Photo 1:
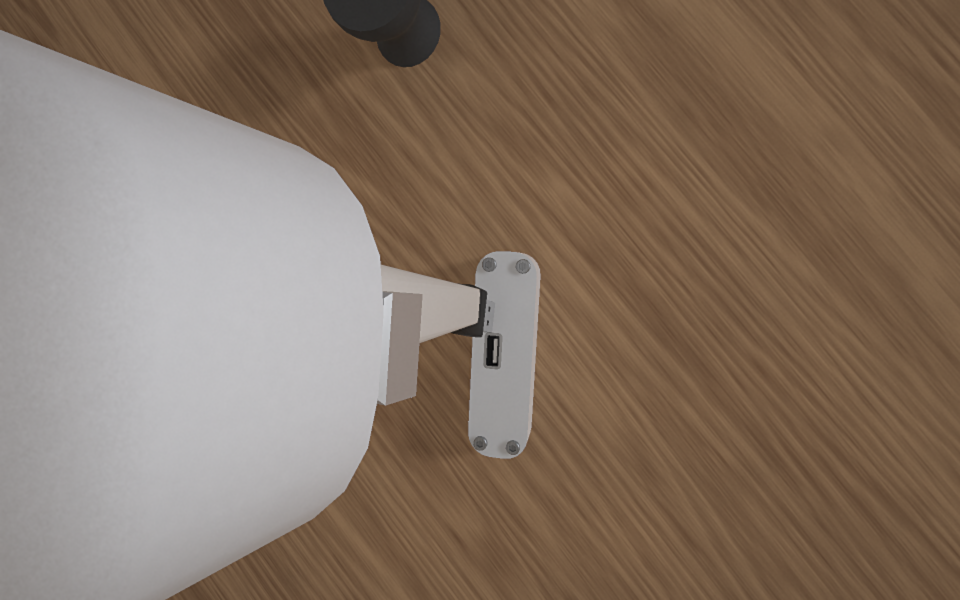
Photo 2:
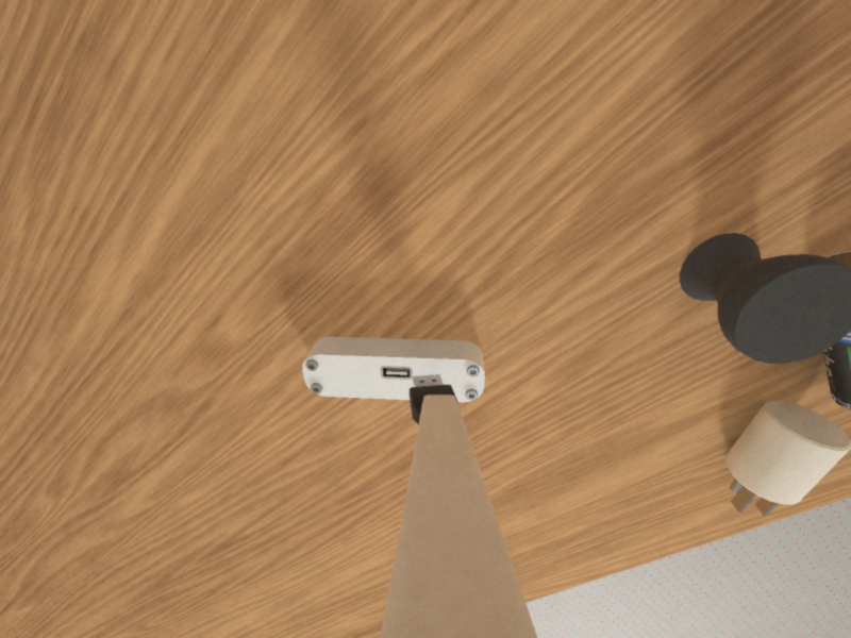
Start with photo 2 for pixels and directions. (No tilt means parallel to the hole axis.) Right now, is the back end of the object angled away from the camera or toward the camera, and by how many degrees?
Toward the camera, 13 degrees
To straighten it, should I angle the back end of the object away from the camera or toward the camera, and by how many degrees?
Away from the camera, 13 degrees
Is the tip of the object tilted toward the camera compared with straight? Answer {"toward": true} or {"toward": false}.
{"toward": false}
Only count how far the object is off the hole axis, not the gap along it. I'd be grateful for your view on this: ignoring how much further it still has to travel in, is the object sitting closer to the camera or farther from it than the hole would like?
closer
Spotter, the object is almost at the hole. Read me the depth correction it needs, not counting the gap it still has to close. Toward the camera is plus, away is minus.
-3.7 mm
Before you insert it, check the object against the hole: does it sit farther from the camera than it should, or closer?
Closer
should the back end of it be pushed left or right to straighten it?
left
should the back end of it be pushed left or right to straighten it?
left
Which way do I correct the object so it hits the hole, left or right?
left
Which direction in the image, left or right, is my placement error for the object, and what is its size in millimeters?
Right, 13.8 mm
